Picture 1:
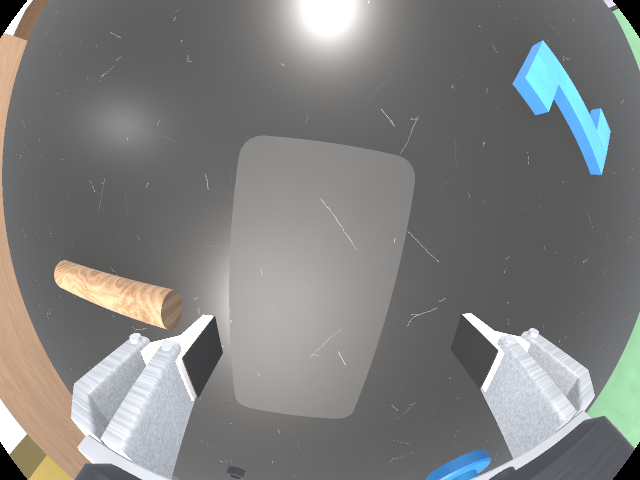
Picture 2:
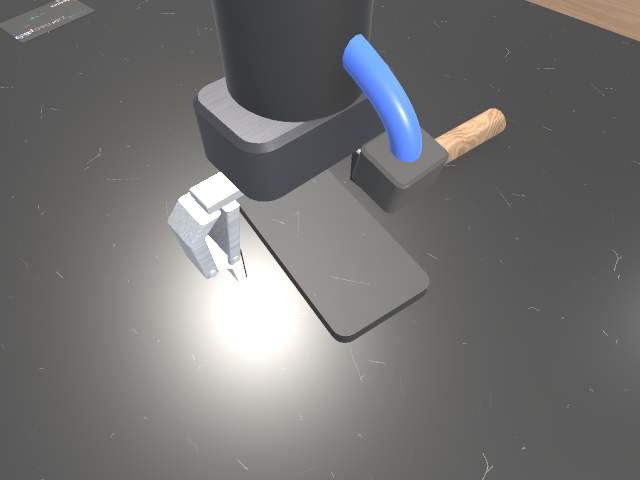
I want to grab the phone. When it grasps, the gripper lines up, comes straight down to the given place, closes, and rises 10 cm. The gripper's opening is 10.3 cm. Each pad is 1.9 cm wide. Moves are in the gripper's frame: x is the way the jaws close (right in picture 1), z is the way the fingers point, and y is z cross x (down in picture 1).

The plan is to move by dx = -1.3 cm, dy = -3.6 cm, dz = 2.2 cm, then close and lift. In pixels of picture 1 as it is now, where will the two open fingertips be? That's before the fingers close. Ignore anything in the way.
(202, 240) and (423, 243)

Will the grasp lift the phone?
Yes
